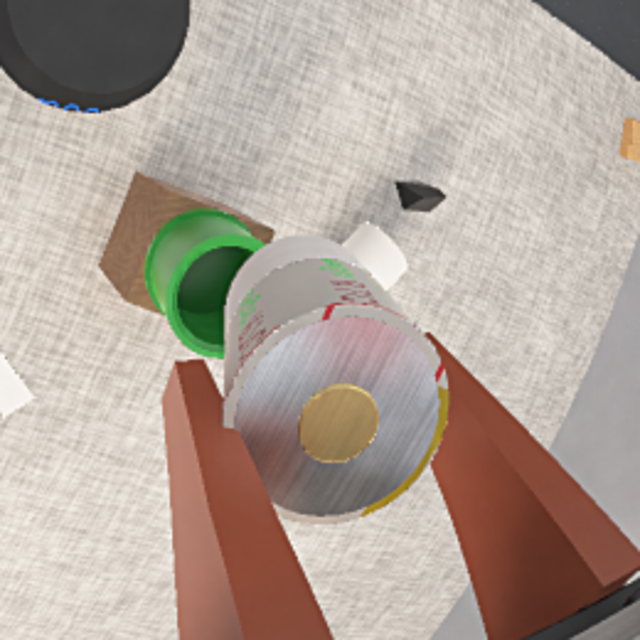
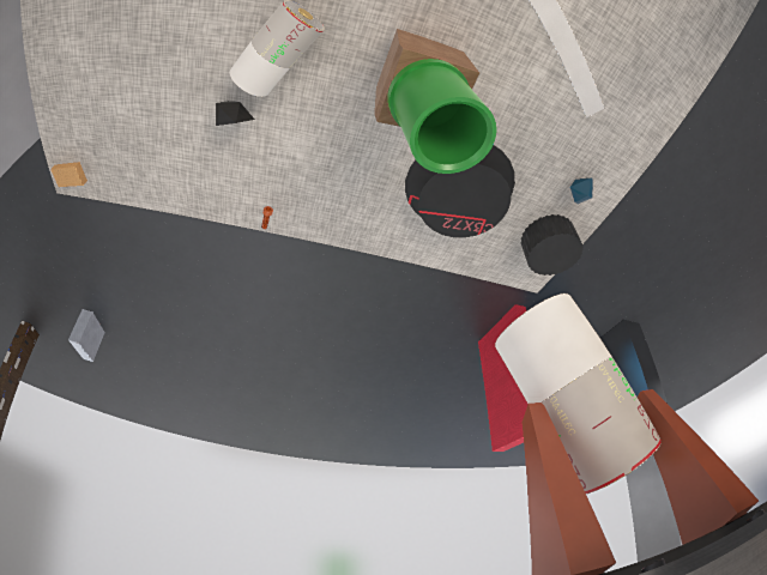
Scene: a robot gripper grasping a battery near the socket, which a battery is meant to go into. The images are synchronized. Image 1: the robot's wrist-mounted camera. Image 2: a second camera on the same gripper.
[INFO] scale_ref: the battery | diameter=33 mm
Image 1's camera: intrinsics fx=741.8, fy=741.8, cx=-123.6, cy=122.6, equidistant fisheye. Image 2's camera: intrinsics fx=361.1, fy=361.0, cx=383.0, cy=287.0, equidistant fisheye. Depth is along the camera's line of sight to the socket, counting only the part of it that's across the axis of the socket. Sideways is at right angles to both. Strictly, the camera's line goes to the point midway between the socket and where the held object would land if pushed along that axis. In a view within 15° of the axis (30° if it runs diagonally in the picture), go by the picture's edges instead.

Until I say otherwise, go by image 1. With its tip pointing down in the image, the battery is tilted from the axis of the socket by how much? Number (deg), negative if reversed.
1
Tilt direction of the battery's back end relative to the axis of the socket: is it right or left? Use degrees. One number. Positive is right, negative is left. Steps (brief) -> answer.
Tip at (299, 311)
50 mm back along its center line: (328, 394)
If it were straight, that would be at (393, 398)
The difference has a component of 62.9 px left
At about 5.79 px/mm, that's 62.9 / 5.79 = 10.9 mm
Its back end leans asin(10.9 / 50) = 13° that way, so its tip points right
=> -13
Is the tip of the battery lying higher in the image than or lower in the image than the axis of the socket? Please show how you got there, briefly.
Tip at (299, 311), socket at (227, 297)
Gap along the axis ≈ 89.3 mm
Pushed straight in, it lands at (216, 237)
Its miss has a component of 60.7 px up in the image
Scale that way ≈ 2.98 px/mm
Offset = 60.7 / 2.98 = 20.4 mm
=> Higher
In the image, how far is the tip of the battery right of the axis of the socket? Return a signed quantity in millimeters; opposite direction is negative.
-5.6
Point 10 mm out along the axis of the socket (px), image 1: (234, 305)
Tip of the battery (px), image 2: (533, 322)
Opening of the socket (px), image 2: (454, 137)
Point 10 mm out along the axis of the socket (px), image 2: (461, 148)
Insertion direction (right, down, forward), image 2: [-0.16, -0.80, 0.57]
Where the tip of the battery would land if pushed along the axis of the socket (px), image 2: (461, 170)
